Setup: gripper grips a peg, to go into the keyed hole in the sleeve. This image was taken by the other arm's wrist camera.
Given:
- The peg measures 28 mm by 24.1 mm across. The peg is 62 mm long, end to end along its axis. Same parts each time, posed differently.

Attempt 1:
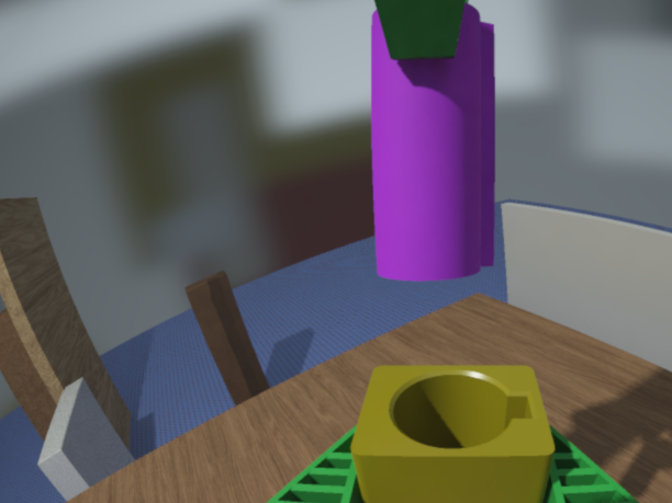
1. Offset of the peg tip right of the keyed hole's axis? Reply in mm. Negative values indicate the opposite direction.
-4.8
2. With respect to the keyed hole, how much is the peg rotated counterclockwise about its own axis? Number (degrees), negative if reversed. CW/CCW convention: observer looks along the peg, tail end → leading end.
27
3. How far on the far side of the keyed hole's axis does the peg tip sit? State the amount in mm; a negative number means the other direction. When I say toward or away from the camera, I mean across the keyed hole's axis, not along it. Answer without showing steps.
22.3

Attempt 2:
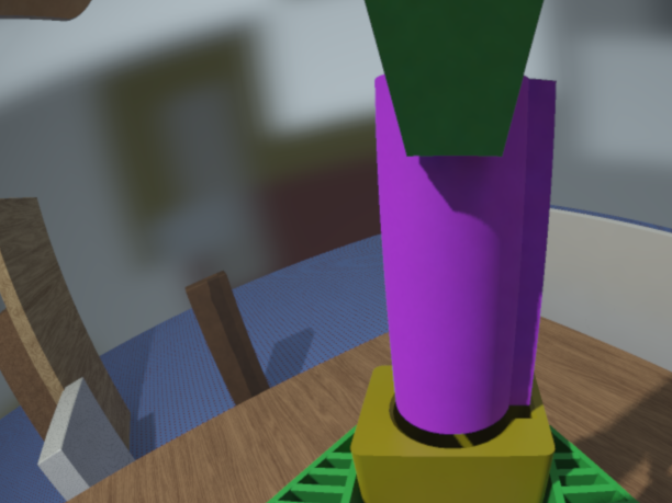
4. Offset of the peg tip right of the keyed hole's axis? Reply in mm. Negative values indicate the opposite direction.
0.0
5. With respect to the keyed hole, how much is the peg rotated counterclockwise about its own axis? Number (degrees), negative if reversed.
0
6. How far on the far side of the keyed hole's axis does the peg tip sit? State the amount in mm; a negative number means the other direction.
0.0

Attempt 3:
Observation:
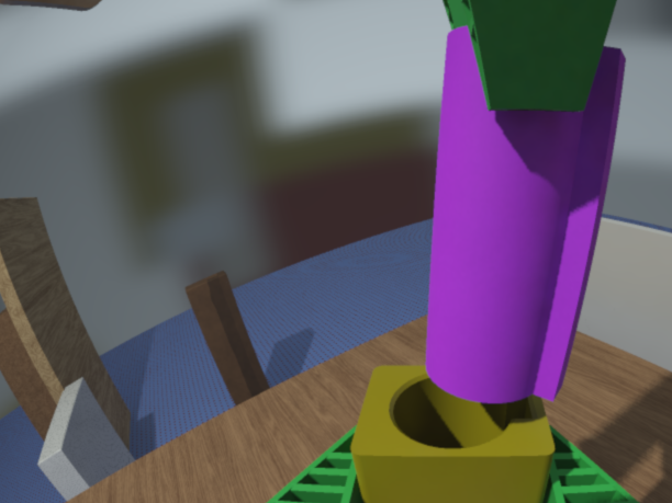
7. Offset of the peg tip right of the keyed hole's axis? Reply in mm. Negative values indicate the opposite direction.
6.5
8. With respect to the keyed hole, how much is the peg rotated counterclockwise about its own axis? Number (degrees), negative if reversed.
-29
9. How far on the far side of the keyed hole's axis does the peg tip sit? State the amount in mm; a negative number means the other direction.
1.1

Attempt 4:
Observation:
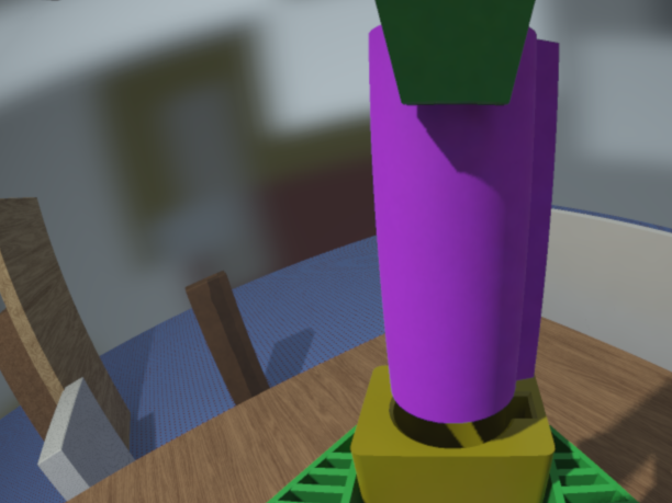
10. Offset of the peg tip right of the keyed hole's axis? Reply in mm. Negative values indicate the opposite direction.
0.1
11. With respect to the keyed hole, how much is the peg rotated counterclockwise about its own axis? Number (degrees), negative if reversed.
18
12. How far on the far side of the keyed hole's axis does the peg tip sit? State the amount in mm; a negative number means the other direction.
-4.3

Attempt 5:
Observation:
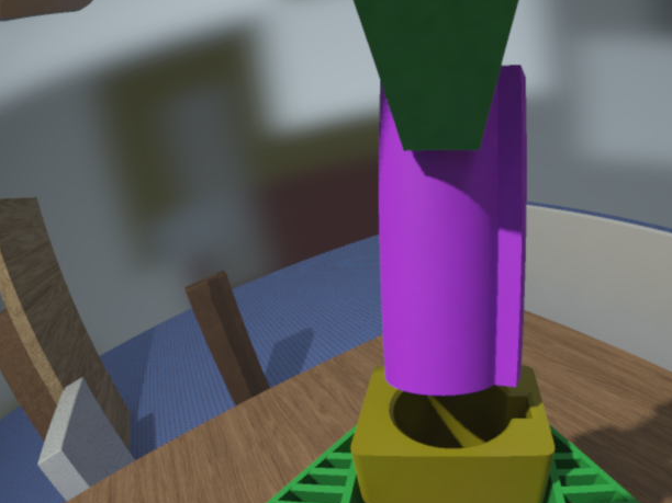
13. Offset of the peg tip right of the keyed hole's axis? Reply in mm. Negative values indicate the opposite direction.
-2.0
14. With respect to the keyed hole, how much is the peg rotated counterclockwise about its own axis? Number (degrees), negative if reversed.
-17
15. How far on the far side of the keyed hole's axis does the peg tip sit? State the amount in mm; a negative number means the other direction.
1.7
